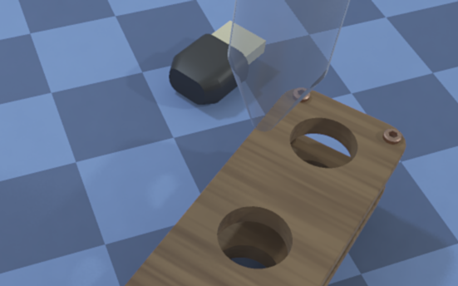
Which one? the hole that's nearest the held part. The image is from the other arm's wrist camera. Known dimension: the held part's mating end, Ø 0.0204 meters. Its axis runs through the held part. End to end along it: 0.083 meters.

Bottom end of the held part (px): (263, 123)
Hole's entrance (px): (254, 236)
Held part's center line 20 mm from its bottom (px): (279, 51)
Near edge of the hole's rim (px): (247, 267)
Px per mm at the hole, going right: 3.6
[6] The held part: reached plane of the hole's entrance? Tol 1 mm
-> No
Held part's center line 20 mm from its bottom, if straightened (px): (278, 51)
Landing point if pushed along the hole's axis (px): (241, 225)
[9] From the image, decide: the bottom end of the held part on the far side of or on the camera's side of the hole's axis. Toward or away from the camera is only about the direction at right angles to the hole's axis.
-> Far side
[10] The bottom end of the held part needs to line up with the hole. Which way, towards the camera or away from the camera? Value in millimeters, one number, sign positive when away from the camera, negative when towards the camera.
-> -2.9
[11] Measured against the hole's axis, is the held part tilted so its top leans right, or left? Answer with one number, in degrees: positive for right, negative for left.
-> 1
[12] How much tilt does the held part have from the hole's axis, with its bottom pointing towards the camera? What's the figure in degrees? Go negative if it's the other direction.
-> 1
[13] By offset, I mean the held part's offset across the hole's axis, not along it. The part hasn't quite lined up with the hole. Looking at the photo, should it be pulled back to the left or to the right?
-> It should be pulled back to the right.
